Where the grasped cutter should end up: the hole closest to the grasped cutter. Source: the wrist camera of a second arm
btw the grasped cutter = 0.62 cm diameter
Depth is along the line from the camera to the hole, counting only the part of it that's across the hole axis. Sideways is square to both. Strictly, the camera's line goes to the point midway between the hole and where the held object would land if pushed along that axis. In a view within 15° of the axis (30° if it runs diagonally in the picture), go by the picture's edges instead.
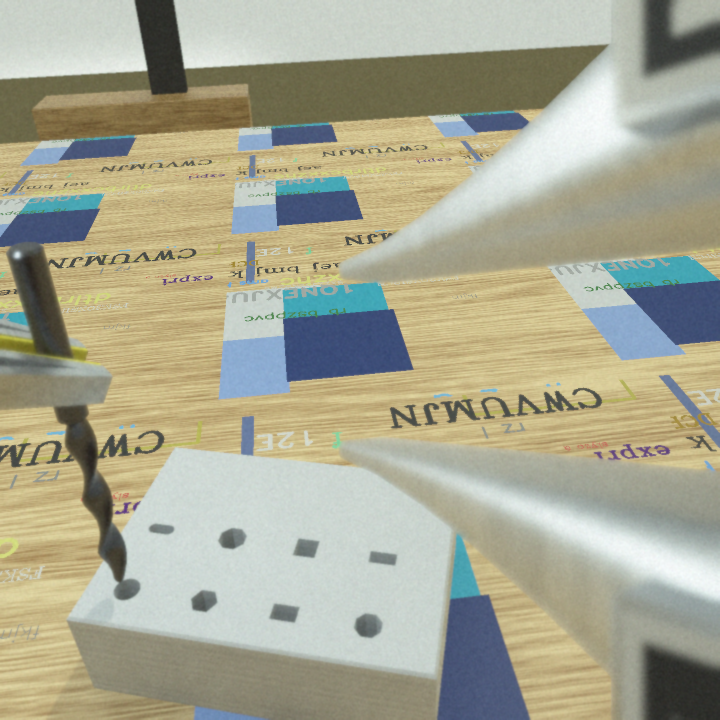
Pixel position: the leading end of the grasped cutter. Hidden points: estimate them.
[118, 572]
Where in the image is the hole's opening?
[127, 589]
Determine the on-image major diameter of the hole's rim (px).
29 px
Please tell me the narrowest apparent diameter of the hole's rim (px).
20 px
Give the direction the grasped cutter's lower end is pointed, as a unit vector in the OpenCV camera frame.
[0.02, 0.85, 0.52]
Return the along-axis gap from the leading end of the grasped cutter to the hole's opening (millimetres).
7 mm
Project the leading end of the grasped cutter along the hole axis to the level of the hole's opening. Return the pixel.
[125, 593]
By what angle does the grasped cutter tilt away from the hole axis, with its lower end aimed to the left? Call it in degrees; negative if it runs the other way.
+1.2
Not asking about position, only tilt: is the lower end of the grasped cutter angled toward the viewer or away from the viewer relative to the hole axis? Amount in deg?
Toward, 1.4 degrees
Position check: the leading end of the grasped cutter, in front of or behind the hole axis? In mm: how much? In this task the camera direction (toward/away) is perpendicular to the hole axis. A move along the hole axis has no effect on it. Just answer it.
In front, 1 mm
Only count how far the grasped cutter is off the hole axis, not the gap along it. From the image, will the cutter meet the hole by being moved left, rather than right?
No
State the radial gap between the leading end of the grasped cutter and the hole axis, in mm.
1 mm
